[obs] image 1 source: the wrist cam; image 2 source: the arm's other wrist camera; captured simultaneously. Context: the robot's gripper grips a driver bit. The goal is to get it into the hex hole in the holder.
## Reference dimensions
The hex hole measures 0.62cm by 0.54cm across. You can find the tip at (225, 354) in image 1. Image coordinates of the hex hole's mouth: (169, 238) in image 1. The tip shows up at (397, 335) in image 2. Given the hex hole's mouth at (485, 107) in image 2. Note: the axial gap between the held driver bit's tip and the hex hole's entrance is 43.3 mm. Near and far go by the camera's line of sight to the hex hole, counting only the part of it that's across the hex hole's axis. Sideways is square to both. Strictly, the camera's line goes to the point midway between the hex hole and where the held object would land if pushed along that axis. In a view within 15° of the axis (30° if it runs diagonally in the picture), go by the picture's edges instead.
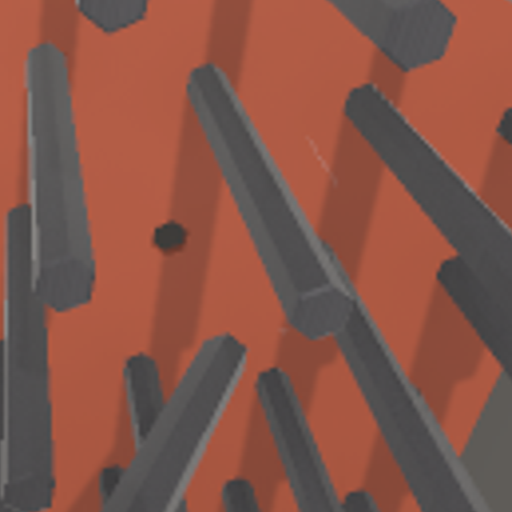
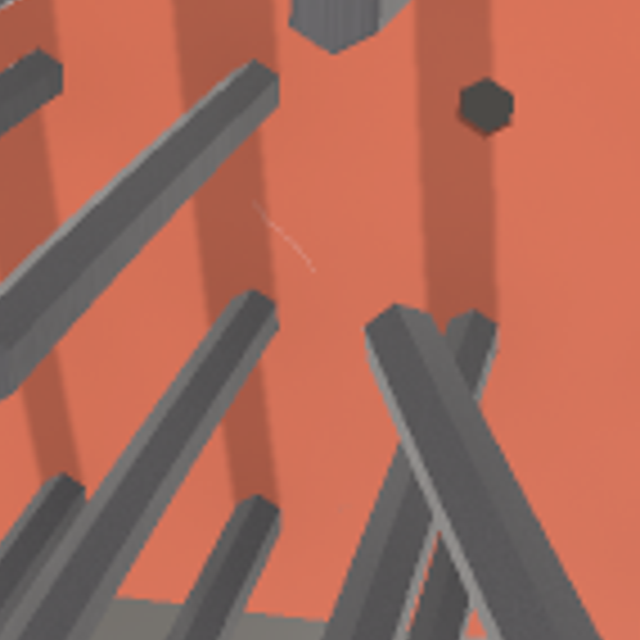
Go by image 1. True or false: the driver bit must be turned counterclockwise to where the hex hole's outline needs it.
False
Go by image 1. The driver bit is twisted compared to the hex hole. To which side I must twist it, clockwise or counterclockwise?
Clockwise
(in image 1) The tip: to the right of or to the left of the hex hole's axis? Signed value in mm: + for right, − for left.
2.5
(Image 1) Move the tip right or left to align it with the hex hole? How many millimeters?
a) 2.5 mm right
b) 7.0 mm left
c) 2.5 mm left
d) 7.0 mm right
c
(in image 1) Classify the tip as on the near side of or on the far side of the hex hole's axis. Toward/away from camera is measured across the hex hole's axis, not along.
near side
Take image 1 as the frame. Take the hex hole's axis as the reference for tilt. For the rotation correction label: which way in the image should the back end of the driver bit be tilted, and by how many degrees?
Right, 19°
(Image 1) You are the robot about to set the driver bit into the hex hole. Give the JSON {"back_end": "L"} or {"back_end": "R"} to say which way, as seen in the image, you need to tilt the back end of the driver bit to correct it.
{"back_end": "R"}
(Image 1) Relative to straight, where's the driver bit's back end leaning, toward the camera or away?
It's leaning toward the camera.
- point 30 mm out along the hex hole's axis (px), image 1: (198, 336)
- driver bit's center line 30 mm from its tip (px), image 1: (157, 477)
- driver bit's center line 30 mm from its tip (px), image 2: (507, 566)
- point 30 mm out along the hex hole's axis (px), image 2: (431, 207)
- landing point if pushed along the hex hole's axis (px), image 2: (482, 161)
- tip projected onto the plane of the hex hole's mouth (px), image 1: (177, 206)
